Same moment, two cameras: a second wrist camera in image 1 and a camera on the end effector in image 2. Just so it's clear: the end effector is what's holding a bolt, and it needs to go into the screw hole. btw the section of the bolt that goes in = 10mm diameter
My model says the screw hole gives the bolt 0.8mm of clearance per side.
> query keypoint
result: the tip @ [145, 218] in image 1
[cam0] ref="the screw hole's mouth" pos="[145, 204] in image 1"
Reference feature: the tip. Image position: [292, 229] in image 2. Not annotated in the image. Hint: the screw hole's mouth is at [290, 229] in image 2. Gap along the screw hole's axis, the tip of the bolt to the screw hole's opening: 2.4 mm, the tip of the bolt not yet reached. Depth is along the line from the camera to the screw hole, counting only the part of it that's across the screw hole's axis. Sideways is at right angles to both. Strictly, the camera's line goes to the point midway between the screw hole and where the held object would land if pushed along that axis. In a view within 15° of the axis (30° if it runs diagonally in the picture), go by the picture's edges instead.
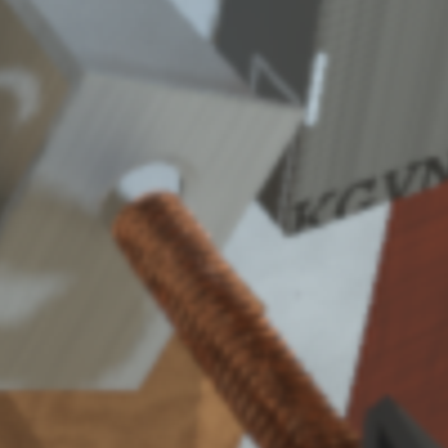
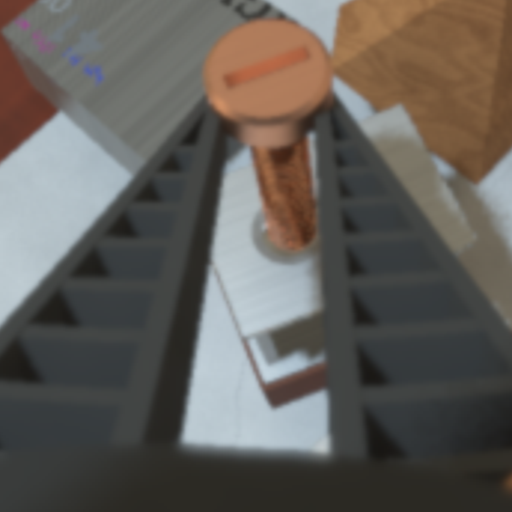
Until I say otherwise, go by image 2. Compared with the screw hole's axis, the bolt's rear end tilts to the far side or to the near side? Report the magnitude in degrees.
0°
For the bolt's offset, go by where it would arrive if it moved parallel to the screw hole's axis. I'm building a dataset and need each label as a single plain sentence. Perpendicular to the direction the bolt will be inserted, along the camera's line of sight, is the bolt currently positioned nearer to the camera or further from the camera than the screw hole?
It is positioned nearer to the camera.
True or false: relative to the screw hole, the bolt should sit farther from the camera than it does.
True
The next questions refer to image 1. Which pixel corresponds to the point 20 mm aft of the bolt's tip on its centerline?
[225, 331]
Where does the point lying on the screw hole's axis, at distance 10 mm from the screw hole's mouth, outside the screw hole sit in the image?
[185, 256]
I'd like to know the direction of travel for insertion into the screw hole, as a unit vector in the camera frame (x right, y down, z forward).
[-0.52, -0.51, 0.68]
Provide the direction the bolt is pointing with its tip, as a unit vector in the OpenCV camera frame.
[-0.51, -0.54, 0.67]
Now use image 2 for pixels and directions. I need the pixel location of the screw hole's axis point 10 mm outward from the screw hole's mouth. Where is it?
[285, 210]
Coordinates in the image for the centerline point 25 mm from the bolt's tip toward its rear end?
[284, 175]
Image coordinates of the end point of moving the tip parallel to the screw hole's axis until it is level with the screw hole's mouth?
[294, 234]
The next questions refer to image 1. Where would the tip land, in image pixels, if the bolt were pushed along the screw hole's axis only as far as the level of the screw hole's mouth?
[136, 206]
